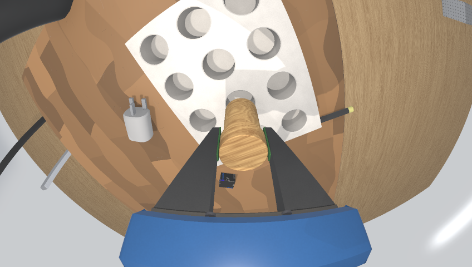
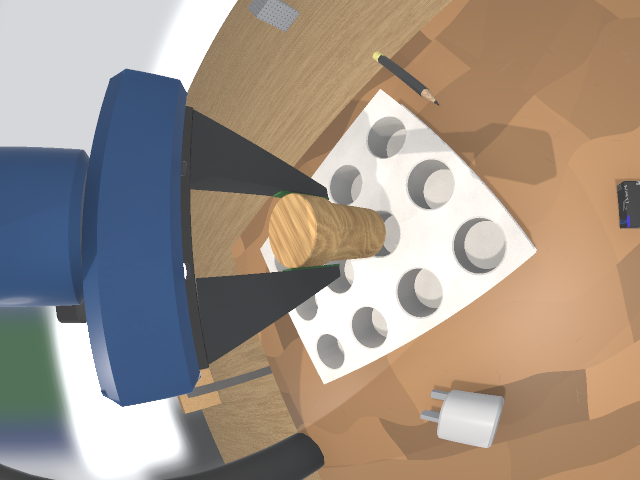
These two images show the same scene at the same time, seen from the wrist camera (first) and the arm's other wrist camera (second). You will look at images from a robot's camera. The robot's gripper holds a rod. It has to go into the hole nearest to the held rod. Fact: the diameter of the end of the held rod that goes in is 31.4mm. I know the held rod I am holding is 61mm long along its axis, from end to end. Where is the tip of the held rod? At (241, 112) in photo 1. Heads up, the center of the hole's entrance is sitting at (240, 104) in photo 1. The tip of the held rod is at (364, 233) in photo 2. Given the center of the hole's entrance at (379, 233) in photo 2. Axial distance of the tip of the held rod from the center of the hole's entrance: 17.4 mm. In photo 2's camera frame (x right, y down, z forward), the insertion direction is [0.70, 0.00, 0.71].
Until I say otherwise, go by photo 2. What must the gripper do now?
It's lined up and straight, so slide it straight in.
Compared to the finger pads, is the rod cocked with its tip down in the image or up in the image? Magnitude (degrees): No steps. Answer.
0.0°
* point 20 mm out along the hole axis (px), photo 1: (241, 113)
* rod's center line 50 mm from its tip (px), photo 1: (243, 145)
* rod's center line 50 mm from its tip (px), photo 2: (306, 231)
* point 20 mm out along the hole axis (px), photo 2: (362, 233)
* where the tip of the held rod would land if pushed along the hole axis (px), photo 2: (379, 233)
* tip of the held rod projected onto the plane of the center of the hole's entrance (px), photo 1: (240, 104)
